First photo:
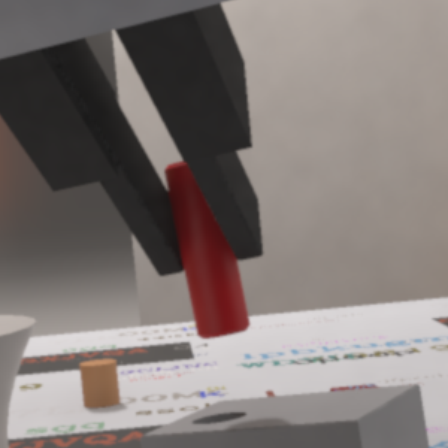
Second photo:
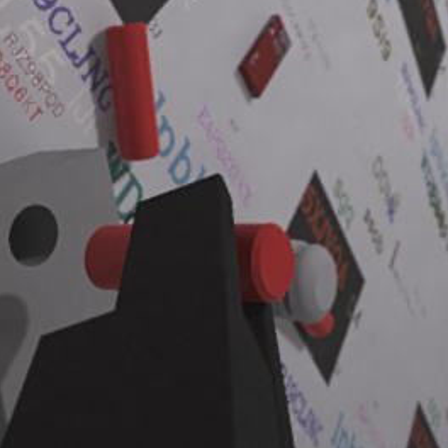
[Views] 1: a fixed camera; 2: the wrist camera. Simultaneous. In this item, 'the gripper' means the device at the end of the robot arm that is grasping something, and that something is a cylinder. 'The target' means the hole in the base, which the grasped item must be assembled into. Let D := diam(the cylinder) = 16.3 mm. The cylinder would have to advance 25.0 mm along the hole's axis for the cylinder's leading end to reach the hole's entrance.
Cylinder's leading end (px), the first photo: (224, 334)
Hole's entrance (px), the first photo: (219, 418)
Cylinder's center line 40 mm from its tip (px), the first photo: (198, 204)
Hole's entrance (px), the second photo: (34, 235)
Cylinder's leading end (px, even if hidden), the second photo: (104, 256)
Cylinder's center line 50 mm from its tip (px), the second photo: (265, 261)
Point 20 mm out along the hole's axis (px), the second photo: (82, 238)
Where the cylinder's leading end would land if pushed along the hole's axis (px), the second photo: (43, 251)
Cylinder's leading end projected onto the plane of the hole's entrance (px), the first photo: (238, 415)
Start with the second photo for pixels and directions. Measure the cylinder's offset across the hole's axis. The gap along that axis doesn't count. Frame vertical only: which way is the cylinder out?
Toward the bottom
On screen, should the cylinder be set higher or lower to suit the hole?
higher
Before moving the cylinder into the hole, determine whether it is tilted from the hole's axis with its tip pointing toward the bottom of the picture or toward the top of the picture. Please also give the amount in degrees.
Down, 2°
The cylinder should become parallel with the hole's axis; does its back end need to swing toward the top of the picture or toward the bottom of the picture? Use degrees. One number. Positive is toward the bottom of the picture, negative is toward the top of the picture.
2
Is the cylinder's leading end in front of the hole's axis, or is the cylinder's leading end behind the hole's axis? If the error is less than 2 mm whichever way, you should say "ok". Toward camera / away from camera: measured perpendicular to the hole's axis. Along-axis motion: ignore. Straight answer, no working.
Behind
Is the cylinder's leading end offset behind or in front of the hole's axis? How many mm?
Behind, 4.1 mm
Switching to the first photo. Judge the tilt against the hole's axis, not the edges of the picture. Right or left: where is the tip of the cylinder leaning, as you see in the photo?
right
